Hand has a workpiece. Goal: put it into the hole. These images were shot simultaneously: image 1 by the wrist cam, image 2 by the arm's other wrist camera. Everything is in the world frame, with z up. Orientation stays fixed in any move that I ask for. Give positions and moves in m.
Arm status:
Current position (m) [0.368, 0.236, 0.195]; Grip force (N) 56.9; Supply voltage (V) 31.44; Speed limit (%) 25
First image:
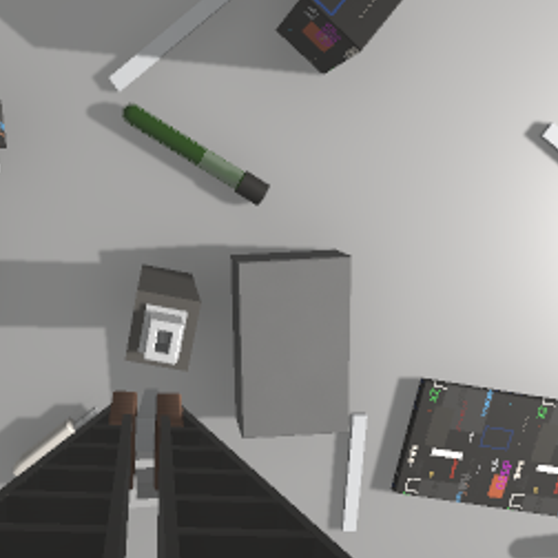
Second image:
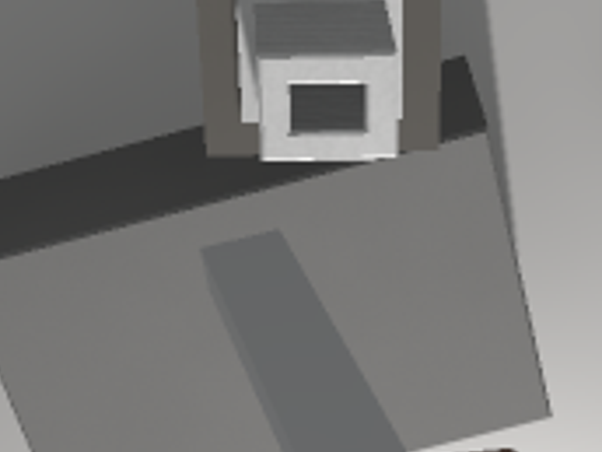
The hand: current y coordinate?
0.236
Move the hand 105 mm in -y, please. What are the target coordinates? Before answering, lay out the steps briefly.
Now at [0.368, 0.236, 0.195]
Move by [0.000, -0.105, 0.000]
x: 0.368 + 0.000 = 0.368
y: 0.236 - 0.105 = 0.131
z: 0.195 + 0.000 = 0.195
Answer: [0.368, 0.131, 0.195]
